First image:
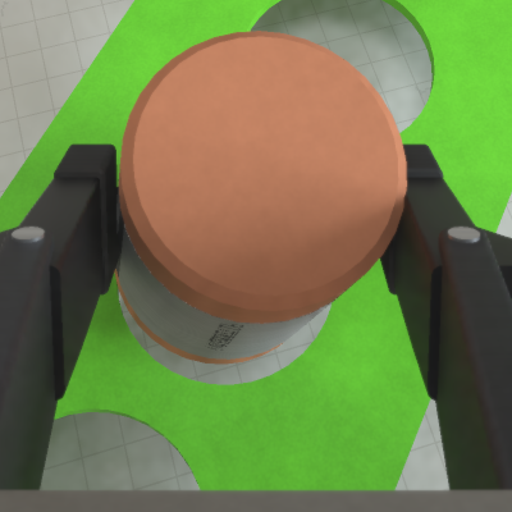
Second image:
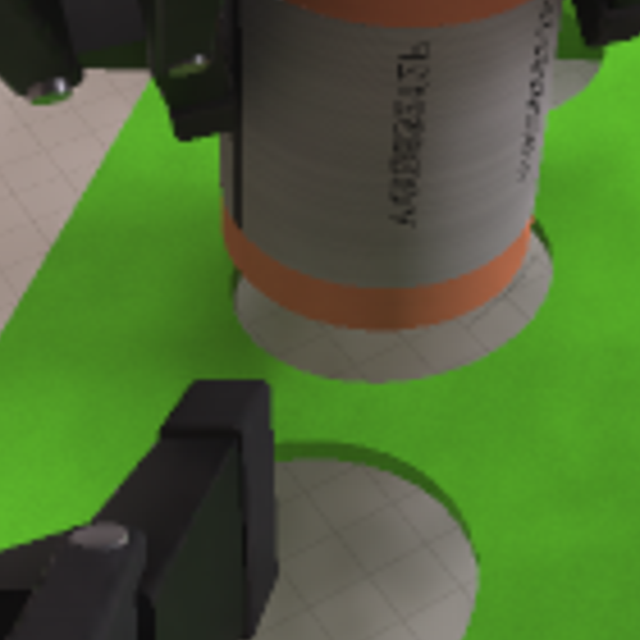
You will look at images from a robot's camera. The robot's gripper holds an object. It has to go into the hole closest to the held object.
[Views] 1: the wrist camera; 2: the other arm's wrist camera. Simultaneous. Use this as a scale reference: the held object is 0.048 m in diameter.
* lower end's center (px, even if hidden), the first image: [219, 254]
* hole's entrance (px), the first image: [226, 270]
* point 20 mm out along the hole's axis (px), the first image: [226, 242]
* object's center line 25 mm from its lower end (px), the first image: [233, 227]
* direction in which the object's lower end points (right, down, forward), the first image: [-0.15, 0.43, 0.89]
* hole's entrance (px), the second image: [392, 268]
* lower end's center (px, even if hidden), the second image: [377, 228]
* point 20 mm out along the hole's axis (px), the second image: [380, 170]
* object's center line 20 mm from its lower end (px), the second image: [383, 131]
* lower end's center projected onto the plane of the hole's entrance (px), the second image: [381, 266]
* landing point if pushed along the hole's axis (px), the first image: [219, 265]

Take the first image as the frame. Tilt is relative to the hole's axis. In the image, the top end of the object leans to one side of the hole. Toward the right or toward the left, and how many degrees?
Toward the right, 7°

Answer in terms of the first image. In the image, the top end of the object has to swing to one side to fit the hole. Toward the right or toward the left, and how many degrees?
Toward the left, 7°

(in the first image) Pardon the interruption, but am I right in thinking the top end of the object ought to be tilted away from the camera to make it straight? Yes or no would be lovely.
Yes

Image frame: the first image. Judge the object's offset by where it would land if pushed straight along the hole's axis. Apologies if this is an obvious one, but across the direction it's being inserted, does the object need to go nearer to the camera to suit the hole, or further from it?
nearer

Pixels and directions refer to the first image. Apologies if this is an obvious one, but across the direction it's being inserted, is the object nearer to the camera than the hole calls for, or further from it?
further

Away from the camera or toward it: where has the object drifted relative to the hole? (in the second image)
Away from it

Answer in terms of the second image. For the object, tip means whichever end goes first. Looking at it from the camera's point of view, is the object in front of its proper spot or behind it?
behind
